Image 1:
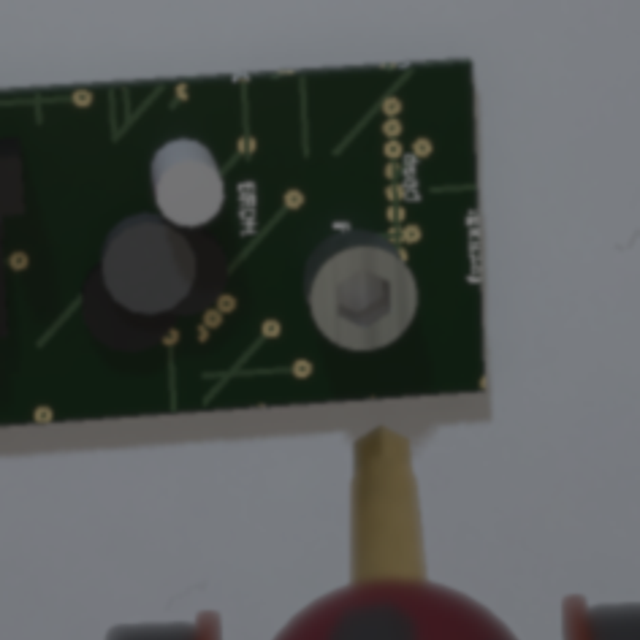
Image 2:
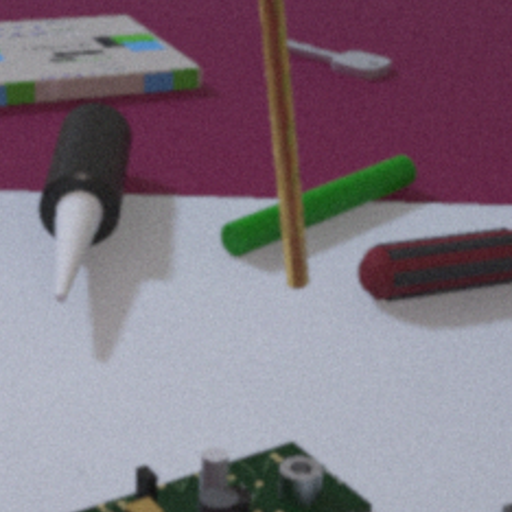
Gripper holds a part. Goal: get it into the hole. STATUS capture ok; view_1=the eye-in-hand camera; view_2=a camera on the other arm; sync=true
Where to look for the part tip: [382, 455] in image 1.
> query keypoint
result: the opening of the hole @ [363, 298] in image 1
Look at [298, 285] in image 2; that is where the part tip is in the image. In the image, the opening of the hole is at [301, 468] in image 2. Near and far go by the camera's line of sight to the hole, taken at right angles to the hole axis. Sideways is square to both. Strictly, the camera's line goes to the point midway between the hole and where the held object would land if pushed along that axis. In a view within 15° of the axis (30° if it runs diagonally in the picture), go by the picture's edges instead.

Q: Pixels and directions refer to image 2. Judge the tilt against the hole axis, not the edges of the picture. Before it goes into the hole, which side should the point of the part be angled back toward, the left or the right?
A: It should be angled back toward the left.
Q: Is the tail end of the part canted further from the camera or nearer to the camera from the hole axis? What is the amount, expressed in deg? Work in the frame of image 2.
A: 1 degree further
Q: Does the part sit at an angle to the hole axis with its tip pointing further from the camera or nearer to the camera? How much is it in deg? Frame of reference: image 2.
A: 1 degree nearer
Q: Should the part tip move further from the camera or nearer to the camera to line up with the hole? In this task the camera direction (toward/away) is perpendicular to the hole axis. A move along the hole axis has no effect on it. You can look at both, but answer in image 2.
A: Further
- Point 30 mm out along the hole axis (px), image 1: [416, 406]
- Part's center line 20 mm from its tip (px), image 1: [386, 526]
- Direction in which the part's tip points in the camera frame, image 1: [0.04, -0.07, 1.00]
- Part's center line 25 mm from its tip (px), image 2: [286, 157]
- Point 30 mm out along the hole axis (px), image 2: [311, 331]
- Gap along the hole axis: 4.03 cm
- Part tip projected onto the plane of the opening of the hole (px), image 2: [285, 473]
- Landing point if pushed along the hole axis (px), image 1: [317, 302]
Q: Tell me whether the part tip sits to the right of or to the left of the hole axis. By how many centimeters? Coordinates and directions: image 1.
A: 0.34 cm left
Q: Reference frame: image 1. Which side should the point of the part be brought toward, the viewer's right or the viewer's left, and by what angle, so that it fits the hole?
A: The viewer's left, 4°
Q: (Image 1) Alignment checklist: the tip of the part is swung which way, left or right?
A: right
